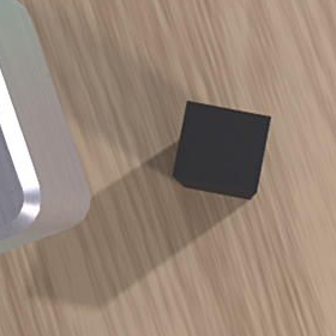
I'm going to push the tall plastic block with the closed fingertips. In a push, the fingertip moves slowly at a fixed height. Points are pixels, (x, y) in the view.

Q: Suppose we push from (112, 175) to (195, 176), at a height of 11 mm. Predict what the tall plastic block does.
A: It slides, and turns counterclockwise by about 15° (seen from above).
